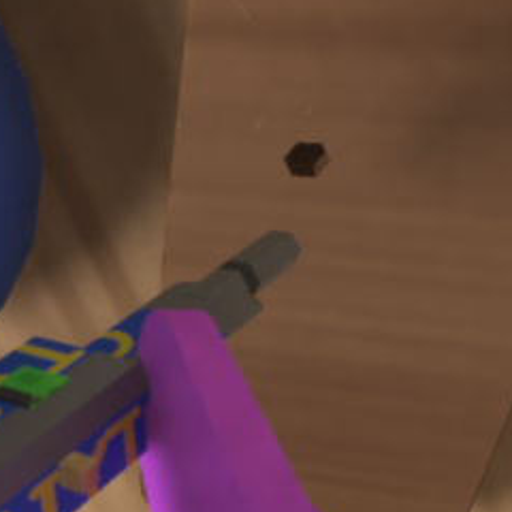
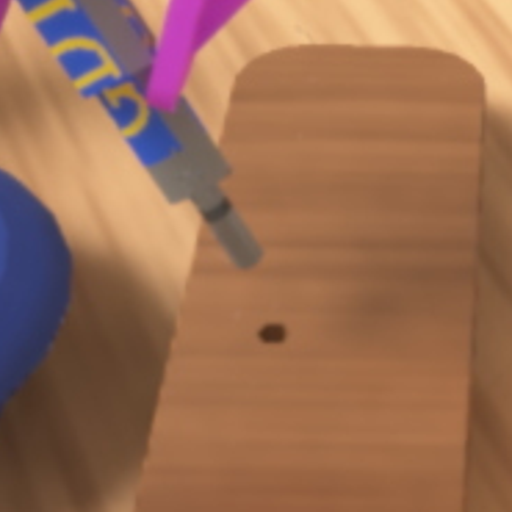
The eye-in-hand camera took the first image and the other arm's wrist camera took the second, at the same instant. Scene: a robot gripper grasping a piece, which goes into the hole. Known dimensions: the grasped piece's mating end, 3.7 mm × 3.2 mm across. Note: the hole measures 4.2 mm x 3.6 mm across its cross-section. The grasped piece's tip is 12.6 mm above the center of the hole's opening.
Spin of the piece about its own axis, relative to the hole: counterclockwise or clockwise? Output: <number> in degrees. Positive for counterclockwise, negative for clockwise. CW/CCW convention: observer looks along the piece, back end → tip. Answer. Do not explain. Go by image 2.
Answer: 12
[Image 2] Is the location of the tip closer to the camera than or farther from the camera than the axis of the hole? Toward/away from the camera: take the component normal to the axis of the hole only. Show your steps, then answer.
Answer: Image 2: tip at (250, 261), hole at (273, 333)
Image 1: tip at (282, 247), hole at (306, 160)
Let g be the gap along the axis, d the offset away from image 2's camera, and s the offset to the right in image 2
s ≈ -1.9 mm
In image 2 it looks 8.7 mm out along the axis: 0.77 g + 0.64 d = 8.7
In image 1 it looks 7.4 mm out along the axis: 0.49 g - 0.87 d - 0.01 s = 7.4
Solving: g = 12.5 mm, d = -1.4 mm
Final answer: Closer
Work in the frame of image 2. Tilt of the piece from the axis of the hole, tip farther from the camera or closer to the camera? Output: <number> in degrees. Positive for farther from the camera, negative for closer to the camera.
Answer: -11
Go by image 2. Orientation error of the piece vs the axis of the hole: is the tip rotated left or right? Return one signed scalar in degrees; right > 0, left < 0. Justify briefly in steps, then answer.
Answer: Tip at (250, 261)
30 mm back along its center line: (111, 53)
If it were straight, that would be at (230, 42)
The difference has a component of 122.0 px left
At about 9.35 px/mm, that's 122.0 / 9.35 = 13.0 mm
Its back end leans asin(13.0 / 30) = 26° that way, so its tip points right
Final answer: 26
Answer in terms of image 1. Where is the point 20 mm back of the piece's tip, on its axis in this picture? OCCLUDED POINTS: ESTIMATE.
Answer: (152, 344)
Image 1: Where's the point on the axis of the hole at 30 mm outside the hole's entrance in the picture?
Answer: (305, 362)
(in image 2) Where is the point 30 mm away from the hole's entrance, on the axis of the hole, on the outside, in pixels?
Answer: (256, 130)
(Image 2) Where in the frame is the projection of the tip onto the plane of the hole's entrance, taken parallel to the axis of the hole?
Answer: (258, 342)
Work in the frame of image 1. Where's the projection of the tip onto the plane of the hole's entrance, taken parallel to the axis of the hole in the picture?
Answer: (284, 174)
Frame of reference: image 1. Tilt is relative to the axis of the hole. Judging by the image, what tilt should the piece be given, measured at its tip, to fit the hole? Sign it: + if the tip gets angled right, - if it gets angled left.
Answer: -26°
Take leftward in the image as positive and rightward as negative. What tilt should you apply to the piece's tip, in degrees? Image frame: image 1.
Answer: 26°
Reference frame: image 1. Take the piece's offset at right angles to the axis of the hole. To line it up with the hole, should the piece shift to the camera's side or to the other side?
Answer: the camera's side
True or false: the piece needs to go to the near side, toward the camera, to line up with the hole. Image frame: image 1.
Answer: True
